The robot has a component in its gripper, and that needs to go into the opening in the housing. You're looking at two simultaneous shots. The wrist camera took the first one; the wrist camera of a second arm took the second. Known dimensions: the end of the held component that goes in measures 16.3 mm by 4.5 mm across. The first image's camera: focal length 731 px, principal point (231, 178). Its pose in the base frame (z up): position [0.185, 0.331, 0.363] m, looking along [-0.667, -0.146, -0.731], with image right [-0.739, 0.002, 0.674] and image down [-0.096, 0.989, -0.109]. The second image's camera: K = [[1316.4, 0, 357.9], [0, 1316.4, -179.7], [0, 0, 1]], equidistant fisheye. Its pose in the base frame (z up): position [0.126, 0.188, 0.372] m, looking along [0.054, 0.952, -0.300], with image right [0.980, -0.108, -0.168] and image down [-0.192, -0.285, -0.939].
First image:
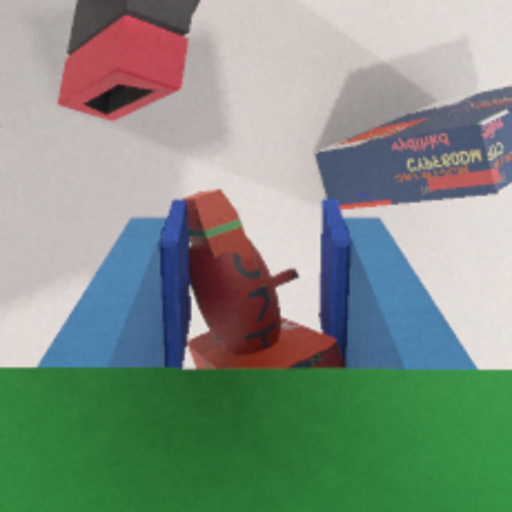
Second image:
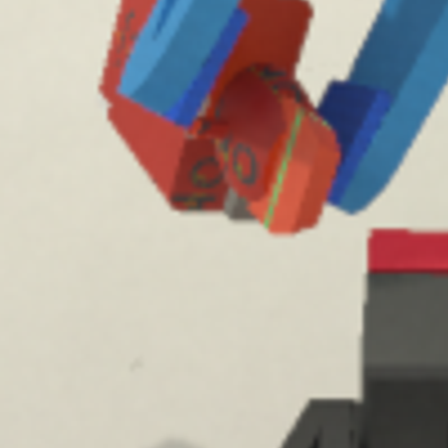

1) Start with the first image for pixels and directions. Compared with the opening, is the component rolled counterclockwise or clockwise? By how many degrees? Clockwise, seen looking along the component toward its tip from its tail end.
Counterclockwise, 19 degrees

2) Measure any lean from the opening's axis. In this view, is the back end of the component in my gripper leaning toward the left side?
No

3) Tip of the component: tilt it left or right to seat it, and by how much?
Right by 29°

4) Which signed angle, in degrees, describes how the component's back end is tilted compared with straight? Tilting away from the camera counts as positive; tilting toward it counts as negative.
+13°

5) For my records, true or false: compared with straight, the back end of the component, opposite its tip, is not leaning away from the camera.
False

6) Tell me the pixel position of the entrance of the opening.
(115, 99)

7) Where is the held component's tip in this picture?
(198, 194)

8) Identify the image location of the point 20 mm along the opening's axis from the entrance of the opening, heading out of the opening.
(91, 238)

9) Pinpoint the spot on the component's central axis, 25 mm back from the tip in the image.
(260, 363)

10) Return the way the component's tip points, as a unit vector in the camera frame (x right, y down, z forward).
[-0.34, -0.94, -0.05]

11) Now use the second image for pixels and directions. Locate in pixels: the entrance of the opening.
(411, 304)

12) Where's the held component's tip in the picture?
(317, 190)

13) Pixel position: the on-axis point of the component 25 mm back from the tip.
(230, 96)

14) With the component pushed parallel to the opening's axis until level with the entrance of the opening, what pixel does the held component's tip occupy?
(309, 250)

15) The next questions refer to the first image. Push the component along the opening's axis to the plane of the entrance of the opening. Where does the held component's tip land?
(209, 110)
